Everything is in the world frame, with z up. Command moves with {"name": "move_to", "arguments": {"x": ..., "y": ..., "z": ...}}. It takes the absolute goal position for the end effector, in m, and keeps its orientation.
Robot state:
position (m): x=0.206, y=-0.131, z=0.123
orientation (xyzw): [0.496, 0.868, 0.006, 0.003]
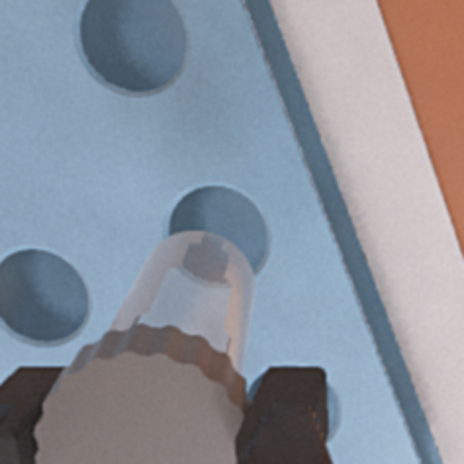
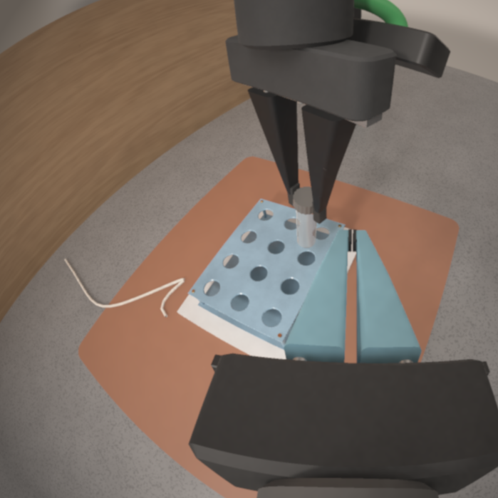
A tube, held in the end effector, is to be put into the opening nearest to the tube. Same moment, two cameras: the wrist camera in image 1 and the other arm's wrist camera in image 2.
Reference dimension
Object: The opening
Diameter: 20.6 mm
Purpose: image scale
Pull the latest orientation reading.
[0.496, 0.868, 0.006, 0.003]
